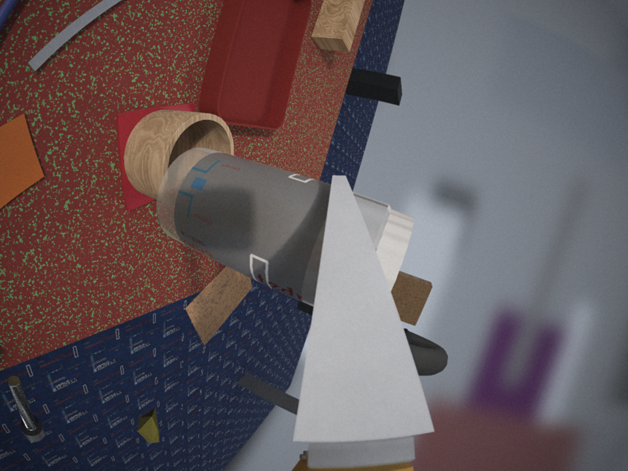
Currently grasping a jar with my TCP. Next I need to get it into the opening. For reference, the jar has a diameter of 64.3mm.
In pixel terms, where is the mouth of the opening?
(202, 163)
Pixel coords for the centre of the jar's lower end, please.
(190, 193)
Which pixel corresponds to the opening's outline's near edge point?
(171, 152)
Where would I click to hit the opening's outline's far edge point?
(227, 173)
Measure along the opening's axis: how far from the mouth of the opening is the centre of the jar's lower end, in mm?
9.0 mm
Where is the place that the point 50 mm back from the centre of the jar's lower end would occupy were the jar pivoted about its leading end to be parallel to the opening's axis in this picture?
(248, 214)
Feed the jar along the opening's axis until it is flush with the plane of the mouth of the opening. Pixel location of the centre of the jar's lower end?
(182, 190)
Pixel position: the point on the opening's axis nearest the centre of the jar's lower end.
(211, 166)
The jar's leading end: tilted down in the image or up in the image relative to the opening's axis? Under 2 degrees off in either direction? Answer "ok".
ok
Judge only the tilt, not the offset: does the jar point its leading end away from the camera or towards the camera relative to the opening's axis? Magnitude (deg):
towards, 2.6 degrees
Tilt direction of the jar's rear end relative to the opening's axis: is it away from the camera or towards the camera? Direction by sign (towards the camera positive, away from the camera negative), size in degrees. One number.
-2.6
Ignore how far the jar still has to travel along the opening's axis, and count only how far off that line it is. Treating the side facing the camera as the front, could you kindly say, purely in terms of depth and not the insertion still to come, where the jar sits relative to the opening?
In front of it
